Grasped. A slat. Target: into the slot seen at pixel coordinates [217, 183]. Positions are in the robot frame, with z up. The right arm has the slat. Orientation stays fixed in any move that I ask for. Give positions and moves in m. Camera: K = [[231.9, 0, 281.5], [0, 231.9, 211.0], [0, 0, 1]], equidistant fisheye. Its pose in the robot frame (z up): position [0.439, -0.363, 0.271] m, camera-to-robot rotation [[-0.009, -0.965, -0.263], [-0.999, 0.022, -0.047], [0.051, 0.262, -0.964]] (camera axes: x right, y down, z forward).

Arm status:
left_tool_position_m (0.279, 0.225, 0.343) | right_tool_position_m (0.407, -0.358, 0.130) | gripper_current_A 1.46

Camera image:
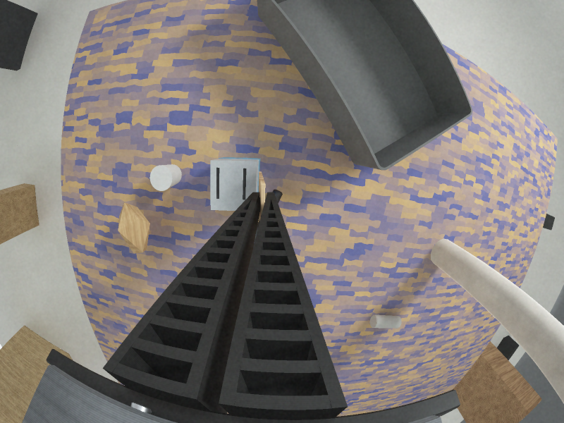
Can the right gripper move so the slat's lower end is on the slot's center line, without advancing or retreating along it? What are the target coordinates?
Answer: (0.412, -0.320, 0.130)

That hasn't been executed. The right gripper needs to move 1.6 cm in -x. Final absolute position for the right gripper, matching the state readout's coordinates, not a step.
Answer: (0.391, -0.358, 0.130)

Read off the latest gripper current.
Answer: 1.46 A
